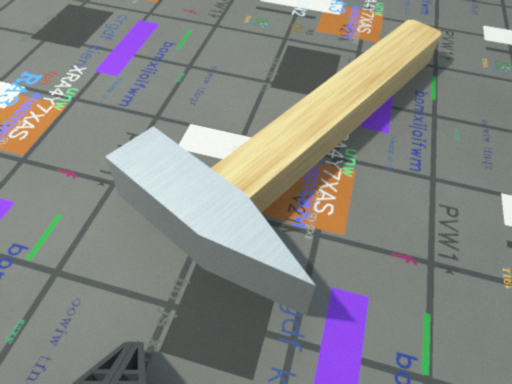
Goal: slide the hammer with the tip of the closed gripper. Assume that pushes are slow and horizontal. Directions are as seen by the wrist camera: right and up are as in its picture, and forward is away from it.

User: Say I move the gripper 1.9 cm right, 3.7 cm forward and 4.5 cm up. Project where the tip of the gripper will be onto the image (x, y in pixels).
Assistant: [200, 218]

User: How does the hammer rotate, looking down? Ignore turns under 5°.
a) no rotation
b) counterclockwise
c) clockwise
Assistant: a
